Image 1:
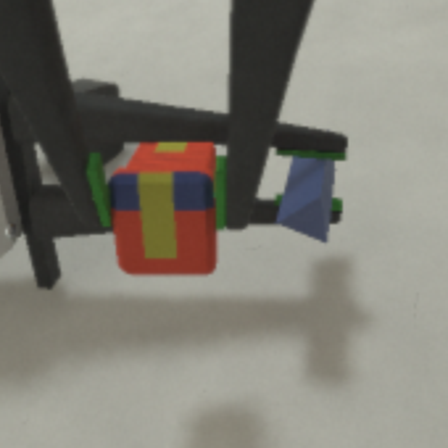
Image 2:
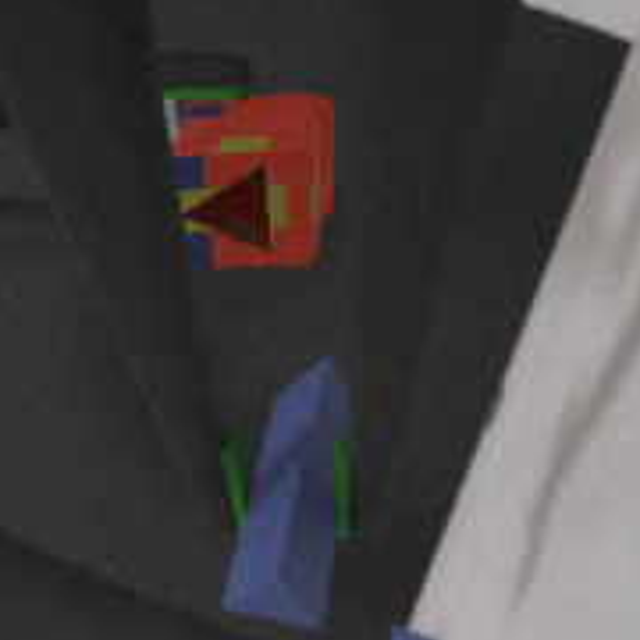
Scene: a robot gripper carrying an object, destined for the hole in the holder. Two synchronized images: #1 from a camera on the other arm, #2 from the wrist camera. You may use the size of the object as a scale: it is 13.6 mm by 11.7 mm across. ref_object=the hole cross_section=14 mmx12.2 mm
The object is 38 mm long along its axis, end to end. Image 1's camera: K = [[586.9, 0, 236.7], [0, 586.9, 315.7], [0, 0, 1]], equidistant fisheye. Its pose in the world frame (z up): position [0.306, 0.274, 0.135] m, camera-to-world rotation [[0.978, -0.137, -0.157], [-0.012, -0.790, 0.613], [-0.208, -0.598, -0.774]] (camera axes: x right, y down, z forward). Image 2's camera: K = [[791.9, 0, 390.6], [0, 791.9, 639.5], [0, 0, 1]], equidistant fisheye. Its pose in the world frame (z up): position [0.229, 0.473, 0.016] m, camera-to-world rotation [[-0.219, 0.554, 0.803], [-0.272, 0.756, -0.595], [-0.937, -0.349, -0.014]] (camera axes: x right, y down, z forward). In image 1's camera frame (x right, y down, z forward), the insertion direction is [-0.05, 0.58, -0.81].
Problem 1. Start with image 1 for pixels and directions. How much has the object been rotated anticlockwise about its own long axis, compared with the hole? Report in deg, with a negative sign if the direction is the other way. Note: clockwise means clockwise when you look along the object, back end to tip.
20

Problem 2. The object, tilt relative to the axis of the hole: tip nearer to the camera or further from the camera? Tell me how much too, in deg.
8 degrees further

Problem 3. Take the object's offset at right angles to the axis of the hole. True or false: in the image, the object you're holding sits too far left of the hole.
False

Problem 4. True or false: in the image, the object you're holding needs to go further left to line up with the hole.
True

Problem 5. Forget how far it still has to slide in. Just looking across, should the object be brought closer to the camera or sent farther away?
closer
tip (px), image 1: [307, 221]
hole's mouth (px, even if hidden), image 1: [178, 182]
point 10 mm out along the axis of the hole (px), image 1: [184, 167]
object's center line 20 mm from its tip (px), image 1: [314, 181]
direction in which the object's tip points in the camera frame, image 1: [-0.19, 0.67, -0.72]
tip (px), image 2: [321, 390]
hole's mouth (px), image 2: [238, 212]
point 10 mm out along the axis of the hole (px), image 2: [227, 245]
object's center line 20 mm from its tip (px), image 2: [298, 491]
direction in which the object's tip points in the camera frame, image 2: [0.12, -0.89, 0.44]
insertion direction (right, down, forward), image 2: [-0.01, -0.82, 0.57]
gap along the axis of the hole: 1.4 mm
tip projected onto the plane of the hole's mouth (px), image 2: [322, 384]
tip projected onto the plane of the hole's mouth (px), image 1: [308, 224]

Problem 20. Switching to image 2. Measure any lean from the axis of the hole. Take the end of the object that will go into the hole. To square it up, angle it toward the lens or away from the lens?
Away from the lens
